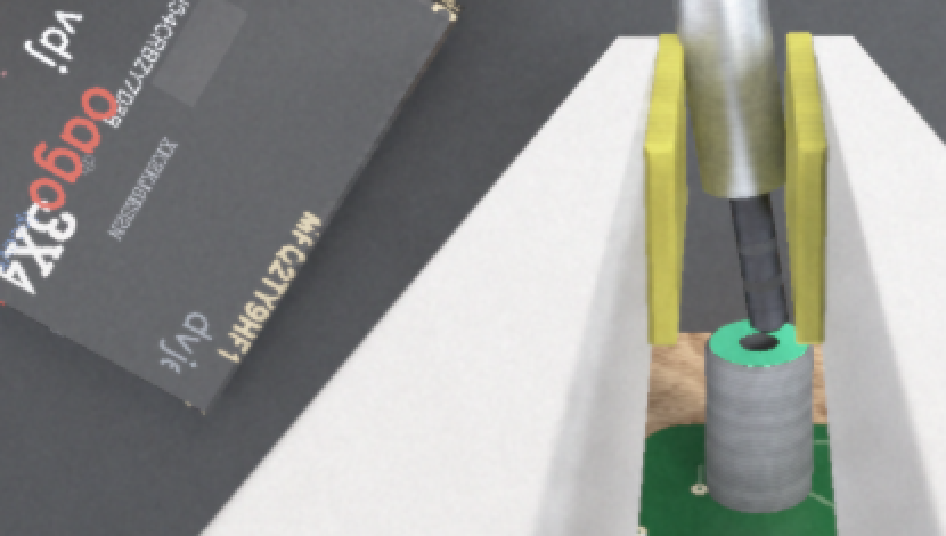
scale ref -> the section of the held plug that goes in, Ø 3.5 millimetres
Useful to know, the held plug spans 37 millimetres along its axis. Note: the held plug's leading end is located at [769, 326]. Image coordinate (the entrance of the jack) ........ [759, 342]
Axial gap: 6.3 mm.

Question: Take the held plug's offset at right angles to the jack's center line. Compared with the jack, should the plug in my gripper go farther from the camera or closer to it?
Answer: It should go farther from the camera.
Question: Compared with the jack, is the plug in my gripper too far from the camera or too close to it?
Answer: It's too close to the camera.
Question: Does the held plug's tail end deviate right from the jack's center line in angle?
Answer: no
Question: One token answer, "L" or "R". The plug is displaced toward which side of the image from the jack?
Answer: R
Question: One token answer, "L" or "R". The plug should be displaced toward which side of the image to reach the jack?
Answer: L
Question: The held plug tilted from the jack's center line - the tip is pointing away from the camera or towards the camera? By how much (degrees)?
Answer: 0.7 deg away
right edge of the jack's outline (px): [779, 342]
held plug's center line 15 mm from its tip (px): [745, 168]
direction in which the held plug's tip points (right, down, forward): [0.14, 0.95, 0.29]
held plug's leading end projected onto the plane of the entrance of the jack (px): [769, 390]
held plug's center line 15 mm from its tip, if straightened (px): [770, 165]
